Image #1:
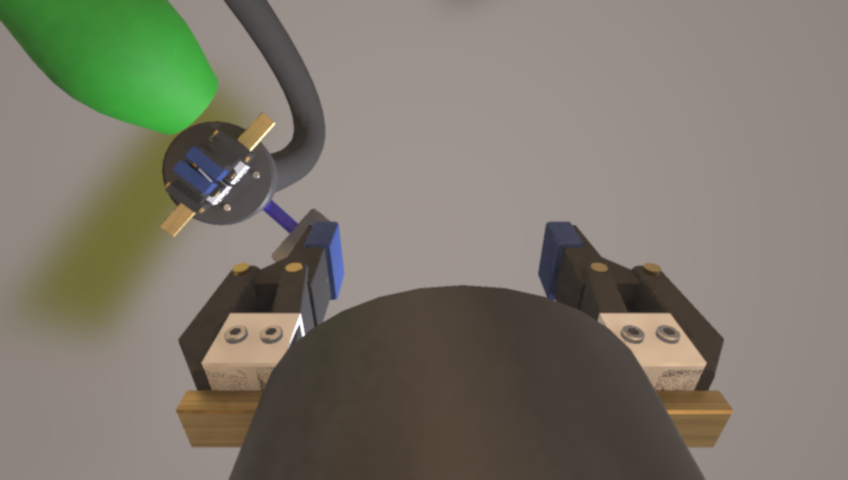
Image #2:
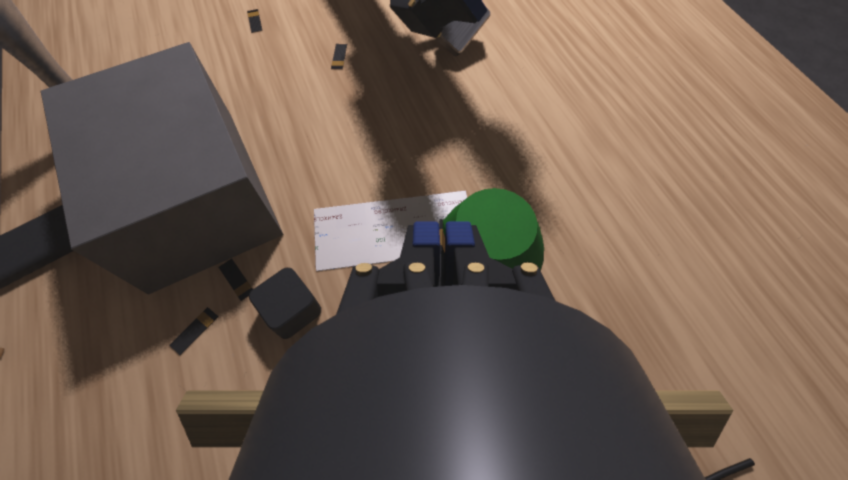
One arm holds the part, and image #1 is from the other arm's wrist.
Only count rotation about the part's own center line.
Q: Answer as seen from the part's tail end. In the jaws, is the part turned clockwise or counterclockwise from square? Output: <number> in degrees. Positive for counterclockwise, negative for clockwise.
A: 10

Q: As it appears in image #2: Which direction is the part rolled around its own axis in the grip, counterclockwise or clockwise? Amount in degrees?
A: Counterclockwise, 10 deg

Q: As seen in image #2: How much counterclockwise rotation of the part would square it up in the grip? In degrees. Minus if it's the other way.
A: -10
